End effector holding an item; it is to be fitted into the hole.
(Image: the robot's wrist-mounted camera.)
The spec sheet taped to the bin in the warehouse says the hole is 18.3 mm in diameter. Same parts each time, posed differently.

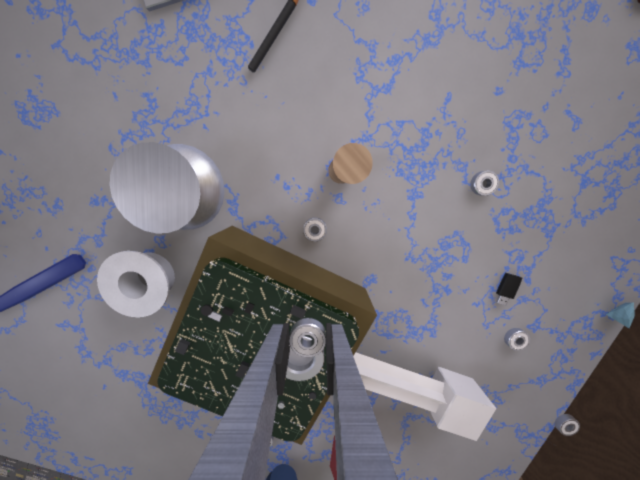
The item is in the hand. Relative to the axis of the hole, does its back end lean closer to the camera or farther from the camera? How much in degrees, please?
0°
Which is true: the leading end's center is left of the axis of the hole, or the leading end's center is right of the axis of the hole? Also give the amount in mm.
right, 3.8 mm
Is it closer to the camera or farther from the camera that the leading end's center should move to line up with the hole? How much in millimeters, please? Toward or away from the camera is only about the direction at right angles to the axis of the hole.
farther, 30.8 mm
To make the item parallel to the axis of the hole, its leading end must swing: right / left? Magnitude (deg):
0°
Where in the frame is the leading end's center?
(308, 334)
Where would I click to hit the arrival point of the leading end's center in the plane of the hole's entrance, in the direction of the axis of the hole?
(309, 313)

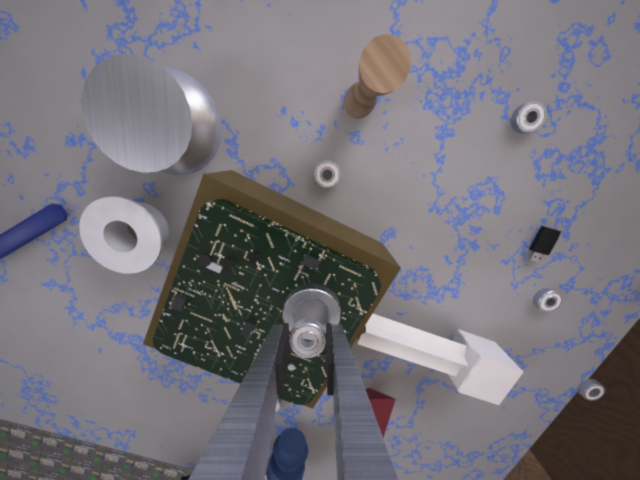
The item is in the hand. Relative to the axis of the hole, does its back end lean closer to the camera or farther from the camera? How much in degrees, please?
closer, 8°
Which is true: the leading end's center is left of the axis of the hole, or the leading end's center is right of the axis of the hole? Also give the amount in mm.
left, 1.3 mm
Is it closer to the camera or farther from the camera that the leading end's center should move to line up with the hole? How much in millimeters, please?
closer, 5.1 mm
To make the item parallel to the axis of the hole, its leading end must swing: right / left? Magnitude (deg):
left, 1°
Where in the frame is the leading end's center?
(308, 335)
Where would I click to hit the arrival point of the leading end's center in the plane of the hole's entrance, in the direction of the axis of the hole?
(308, 323)

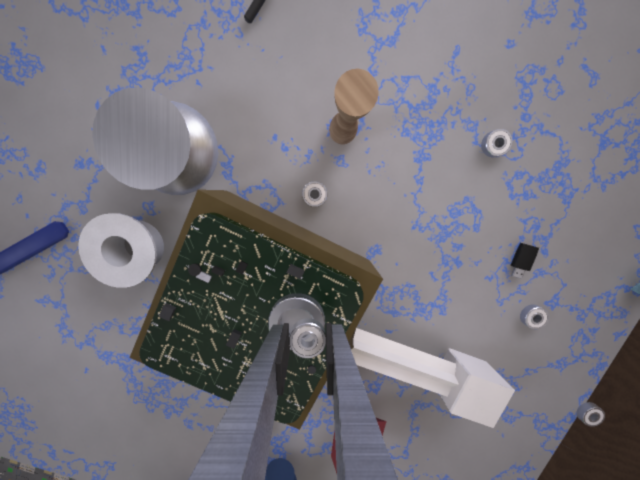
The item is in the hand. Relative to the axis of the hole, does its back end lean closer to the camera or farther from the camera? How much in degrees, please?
closer, 3°
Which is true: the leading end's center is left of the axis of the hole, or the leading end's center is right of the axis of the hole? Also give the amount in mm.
right, 6.7 mm
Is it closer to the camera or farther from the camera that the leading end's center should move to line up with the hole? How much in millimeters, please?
farther, 1.1 mm
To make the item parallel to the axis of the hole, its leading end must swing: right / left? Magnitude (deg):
right, 2°
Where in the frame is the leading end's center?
(307, 335)
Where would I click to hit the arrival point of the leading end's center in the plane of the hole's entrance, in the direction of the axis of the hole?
(308, 324)

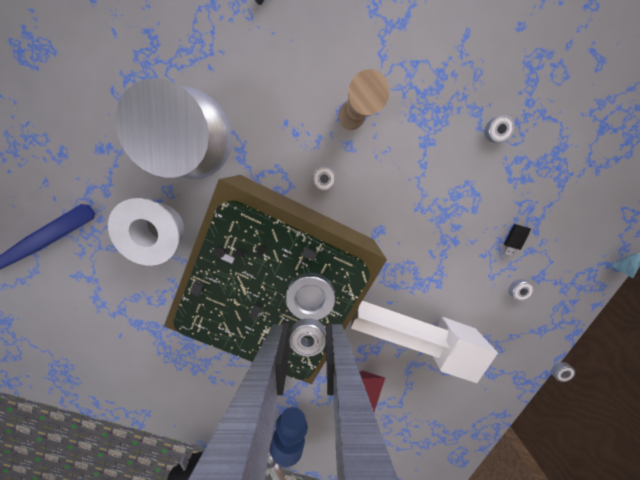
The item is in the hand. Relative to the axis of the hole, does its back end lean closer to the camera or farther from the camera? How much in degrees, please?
0°
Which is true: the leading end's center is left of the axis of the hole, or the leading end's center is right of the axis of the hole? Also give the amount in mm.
0.0 mm
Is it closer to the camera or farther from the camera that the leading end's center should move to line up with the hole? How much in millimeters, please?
0.0 mm
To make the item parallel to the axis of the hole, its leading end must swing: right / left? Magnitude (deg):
0°
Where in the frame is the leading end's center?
(308, 333)
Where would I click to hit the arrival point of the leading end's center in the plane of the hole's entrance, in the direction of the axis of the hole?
(310, 299)
